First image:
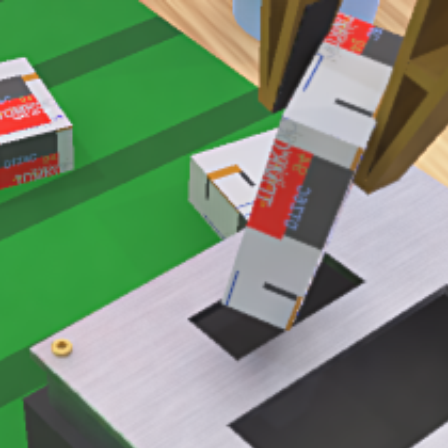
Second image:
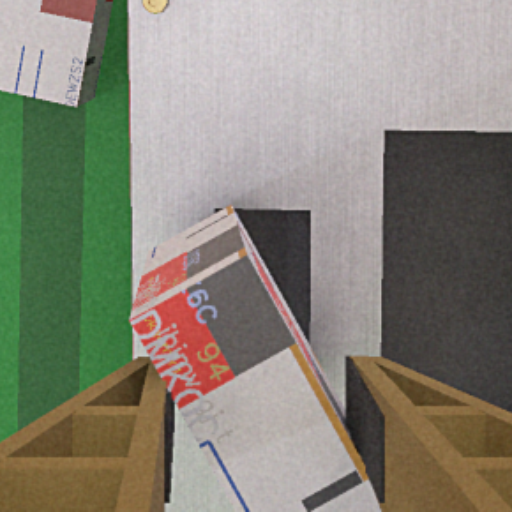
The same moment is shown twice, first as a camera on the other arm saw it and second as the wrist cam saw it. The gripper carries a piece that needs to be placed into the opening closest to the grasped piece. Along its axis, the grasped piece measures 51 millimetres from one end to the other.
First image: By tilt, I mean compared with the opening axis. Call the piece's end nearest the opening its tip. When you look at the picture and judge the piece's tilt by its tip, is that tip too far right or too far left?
The tip is too far left.

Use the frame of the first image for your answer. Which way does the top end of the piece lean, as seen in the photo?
Right

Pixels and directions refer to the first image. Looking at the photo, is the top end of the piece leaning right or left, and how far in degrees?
Right, 9°

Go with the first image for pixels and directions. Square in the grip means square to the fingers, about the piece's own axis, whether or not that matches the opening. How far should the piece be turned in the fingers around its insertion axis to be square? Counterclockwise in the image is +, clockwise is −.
-29°

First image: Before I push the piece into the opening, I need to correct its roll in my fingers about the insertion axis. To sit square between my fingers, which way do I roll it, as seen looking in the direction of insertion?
Clockwise

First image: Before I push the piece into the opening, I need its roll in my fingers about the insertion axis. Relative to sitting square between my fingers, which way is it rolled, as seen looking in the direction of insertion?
Counterclockwise

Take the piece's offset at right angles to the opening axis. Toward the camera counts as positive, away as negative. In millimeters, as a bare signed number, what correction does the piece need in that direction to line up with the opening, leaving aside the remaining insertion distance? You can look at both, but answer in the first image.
2.7

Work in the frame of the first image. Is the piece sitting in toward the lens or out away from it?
out

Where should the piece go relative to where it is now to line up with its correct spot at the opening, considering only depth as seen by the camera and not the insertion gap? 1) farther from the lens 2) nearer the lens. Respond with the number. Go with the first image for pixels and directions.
2

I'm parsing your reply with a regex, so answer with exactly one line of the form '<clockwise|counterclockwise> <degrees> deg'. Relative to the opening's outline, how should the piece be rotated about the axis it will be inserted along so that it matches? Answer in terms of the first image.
clockwise 29 deg

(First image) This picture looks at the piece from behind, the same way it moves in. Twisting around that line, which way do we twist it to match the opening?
Clockwise.

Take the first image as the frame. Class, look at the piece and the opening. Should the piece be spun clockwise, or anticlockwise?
clockwise
